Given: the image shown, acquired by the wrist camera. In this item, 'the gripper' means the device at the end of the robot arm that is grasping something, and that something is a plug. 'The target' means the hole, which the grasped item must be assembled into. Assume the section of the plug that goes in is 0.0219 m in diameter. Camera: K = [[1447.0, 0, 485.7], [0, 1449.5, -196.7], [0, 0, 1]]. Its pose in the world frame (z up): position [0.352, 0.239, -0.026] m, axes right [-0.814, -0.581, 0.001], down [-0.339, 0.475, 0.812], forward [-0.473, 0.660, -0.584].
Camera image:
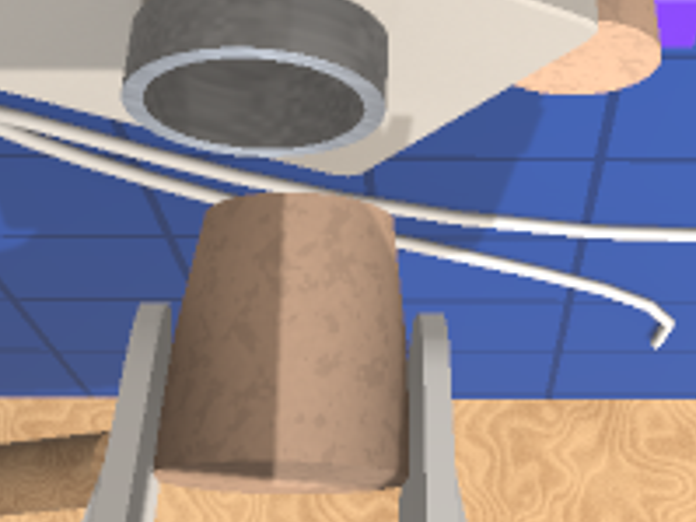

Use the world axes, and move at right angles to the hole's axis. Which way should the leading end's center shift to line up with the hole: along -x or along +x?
+x

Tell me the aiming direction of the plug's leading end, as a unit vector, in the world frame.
[0.04, -0.06, -1.00]

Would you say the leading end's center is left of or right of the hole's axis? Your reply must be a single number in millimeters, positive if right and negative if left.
5

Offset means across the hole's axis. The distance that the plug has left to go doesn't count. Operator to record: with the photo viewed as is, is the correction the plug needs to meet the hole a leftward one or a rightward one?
Leftward

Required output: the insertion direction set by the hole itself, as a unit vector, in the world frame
[0.00, 0.00, -1.00]

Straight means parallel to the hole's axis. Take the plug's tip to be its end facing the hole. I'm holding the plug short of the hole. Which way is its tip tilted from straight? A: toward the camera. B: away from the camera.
A

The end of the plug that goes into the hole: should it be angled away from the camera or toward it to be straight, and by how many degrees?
Away from the camera, 4°

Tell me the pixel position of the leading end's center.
[299, 219]

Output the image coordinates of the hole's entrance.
[254, 106]

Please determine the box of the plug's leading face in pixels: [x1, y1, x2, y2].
[205, 191, 392, 244]

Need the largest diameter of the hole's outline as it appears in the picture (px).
221 px

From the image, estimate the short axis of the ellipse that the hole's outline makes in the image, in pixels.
90 px

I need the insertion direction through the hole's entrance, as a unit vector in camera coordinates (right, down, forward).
[0.00, -0.81, 0.58]

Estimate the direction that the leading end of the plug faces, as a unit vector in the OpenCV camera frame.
[0.00, -0.85, 0.53]

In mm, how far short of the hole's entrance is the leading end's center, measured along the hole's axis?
12 mm

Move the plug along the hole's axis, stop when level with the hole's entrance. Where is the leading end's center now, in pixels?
[308, 105]
